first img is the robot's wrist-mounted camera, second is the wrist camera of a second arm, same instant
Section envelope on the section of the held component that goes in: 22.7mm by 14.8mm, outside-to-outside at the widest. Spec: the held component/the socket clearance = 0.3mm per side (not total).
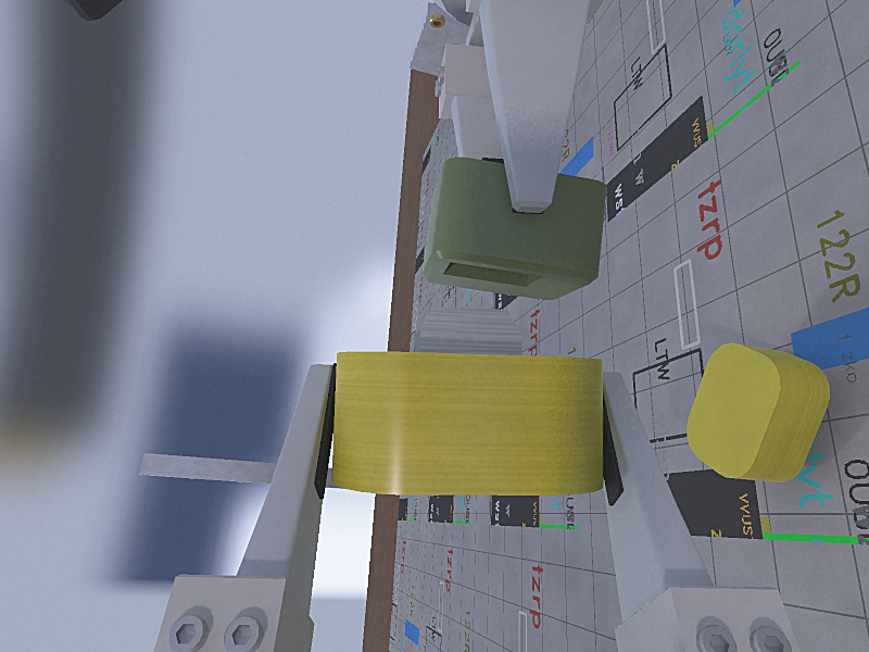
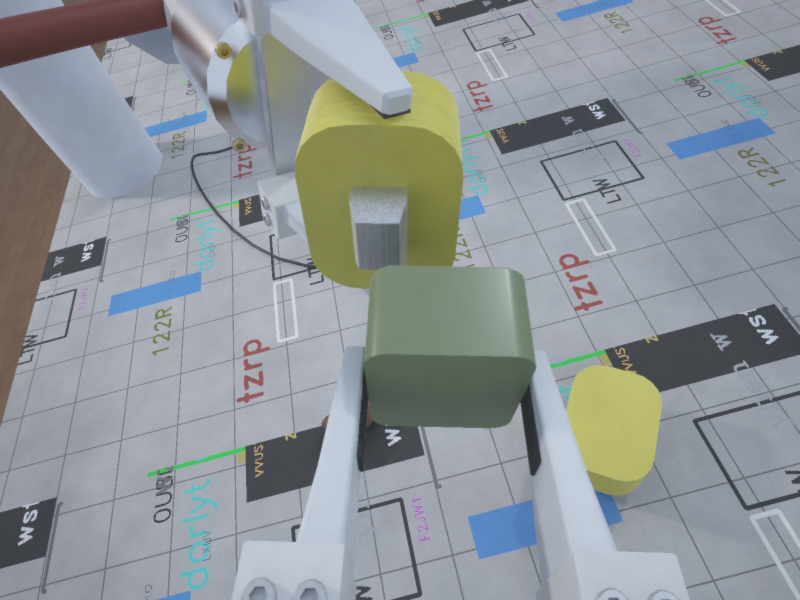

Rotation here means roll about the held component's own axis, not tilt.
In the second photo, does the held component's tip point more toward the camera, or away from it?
toward
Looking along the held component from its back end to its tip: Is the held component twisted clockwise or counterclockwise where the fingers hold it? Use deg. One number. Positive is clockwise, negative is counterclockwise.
6
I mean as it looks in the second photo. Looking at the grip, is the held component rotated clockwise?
no
